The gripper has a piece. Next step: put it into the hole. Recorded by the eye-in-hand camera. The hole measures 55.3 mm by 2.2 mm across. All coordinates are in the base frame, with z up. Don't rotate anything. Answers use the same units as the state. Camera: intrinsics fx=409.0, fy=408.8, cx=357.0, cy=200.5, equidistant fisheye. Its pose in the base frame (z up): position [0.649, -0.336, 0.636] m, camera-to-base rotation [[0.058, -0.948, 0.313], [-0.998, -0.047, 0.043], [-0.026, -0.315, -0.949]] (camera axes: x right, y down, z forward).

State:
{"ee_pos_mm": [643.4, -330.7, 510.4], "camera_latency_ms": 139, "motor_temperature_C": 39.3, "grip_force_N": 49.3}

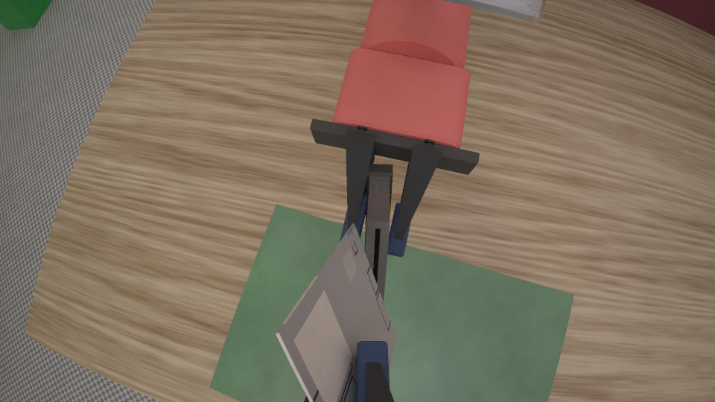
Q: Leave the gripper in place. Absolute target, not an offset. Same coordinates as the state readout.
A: [643.4, -330.7, 510.4]
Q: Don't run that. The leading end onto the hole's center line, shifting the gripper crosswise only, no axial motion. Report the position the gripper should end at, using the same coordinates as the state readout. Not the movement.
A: [638.2, -330.7, 503.5]
